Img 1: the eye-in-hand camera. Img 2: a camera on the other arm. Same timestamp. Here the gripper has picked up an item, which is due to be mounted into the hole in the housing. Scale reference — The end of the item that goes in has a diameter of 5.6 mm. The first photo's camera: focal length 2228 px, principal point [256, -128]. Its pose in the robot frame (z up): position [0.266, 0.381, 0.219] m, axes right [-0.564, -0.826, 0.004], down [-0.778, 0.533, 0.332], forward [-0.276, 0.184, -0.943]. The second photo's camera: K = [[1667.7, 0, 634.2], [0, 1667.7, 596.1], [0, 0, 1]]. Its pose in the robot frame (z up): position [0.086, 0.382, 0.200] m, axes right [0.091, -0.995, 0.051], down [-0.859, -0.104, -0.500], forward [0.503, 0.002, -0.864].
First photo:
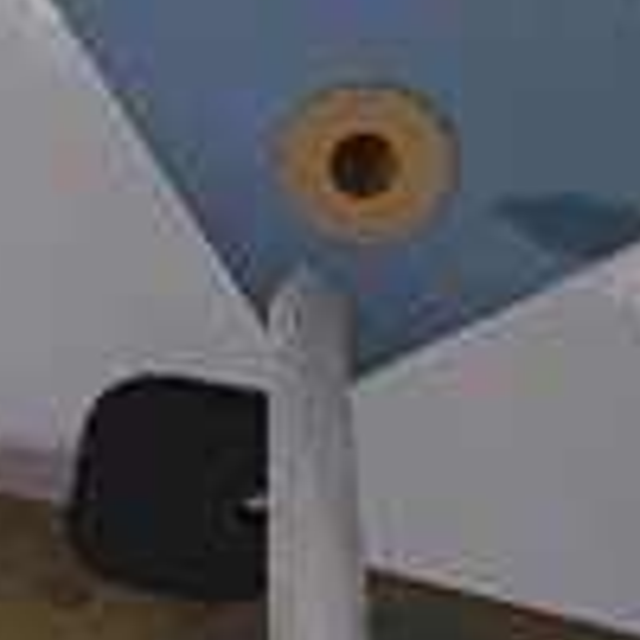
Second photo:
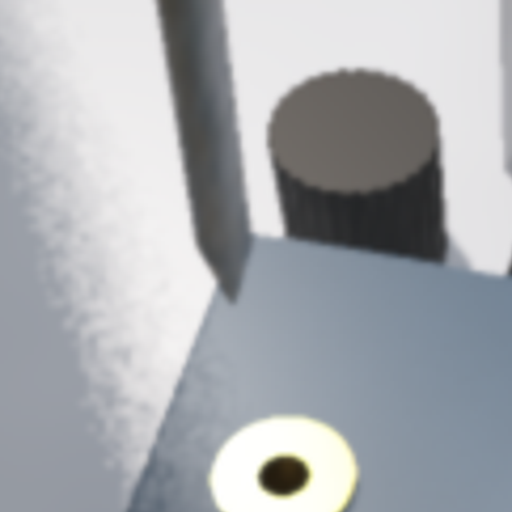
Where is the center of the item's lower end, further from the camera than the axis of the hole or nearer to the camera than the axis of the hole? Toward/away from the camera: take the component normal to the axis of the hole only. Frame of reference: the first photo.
Nearer
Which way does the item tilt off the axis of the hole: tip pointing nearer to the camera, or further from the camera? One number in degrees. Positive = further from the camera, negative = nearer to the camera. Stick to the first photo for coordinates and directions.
5
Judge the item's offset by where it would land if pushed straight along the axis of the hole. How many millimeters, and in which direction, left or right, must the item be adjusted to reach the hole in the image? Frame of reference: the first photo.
5.6 mm, right
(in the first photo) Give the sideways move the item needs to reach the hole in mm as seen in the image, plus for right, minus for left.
+5.6 mm
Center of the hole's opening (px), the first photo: [364, 165]
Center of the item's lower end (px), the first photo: [303, 268]
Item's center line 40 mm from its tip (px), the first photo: [316, 552]
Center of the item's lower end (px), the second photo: [232, 301]
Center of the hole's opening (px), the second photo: [283, 475]
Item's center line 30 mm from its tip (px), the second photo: [197, 57]
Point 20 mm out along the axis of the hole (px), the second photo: [257, 363]
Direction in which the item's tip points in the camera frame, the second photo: [-0.10, 0.56, 0.83]
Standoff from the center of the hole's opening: 22.6 mm
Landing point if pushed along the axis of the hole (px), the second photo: [264, 432]
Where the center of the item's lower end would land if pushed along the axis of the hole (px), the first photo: [297, 137]
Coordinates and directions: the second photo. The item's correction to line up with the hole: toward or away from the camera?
Toward
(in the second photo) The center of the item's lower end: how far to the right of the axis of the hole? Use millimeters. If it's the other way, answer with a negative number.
-1.0
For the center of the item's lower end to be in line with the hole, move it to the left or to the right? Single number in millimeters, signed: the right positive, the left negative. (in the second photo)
1.0
